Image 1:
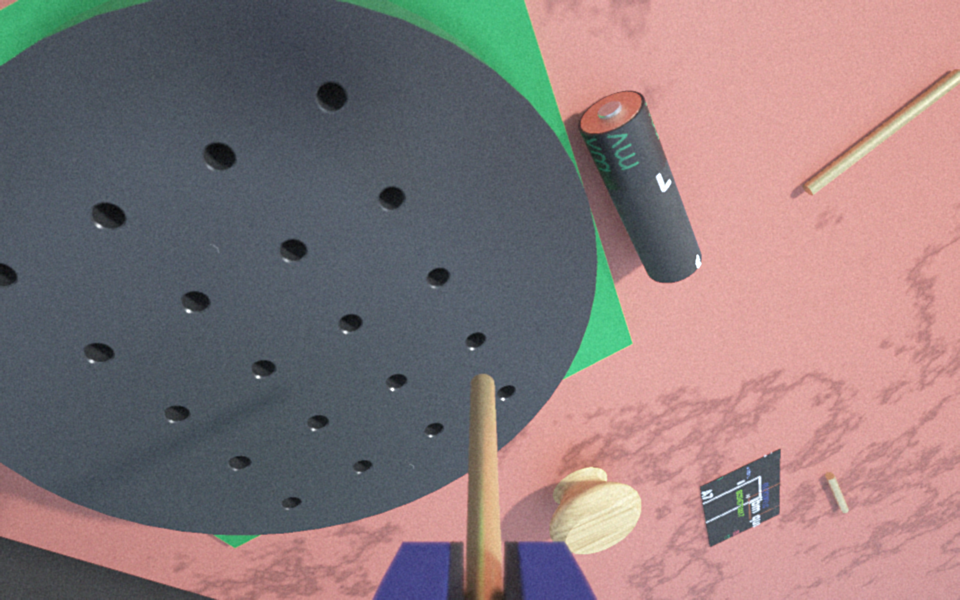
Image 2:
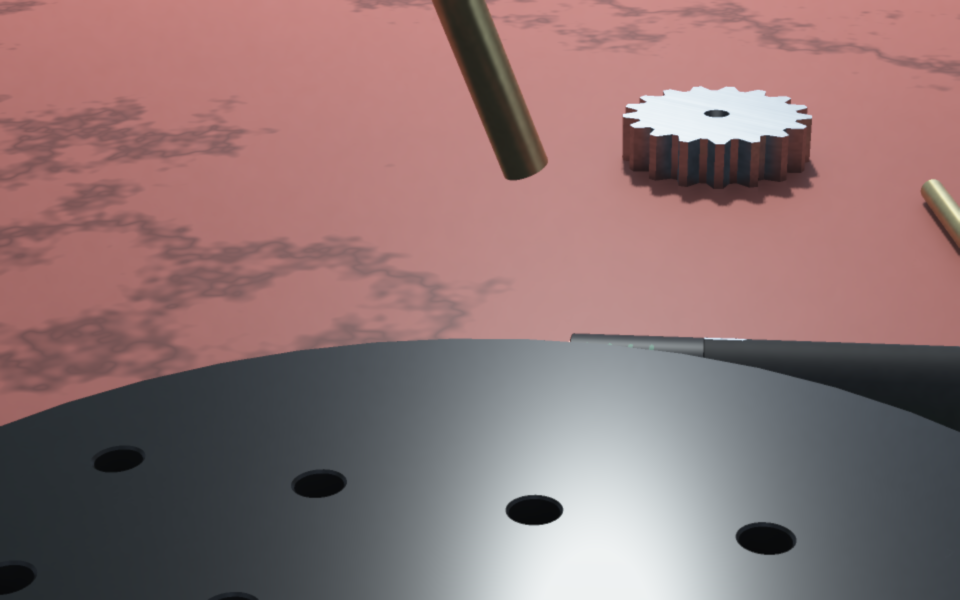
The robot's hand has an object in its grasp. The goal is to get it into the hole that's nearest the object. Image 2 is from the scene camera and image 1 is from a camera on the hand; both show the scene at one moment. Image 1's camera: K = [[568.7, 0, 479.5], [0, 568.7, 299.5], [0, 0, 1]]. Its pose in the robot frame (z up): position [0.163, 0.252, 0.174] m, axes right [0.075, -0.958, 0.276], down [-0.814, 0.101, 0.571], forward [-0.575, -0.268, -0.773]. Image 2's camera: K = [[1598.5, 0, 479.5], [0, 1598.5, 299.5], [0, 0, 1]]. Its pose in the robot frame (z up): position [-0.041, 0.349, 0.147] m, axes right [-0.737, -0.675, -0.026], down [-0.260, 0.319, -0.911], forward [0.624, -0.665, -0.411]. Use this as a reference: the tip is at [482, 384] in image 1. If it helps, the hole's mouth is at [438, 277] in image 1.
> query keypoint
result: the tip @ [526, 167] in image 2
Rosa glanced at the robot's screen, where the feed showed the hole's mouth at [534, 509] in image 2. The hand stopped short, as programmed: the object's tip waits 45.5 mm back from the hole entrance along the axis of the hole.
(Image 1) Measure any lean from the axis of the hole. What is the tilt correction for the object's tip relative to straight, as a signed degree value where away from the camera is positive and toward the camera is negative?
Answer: -16°
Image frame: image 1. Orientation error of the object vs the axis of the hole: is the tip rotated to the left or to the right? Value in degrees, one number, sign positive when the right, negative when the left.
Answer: +12
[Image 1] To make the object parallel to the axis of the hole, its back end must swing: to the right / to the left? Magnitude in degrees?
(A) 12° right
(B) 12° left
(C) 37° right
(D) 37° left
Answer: A
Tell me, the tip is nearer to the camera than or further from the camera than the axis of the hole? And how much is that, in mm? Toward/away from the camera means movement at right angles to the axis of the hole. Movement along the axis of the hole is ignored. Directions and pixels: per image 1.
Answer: nearer, 1 mm
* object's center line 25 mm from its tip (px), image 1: [482, 456]
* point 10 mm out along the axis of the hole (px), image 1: [446, 297]
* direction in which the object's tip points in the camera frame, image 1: [0.00, -0.41, 0.91]
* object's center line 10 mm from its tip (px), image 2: [495, 91]
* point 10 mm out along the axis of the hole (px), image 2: [533, 440]
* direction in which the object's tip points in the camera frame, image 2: [0.36, 0.81, 0.46]
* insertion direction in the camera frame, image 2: [0.03, 0.91, 0.41]
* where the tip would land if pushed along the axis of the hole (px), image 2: [531, 508]
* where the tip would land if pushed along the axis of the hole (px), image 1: [438, 276]
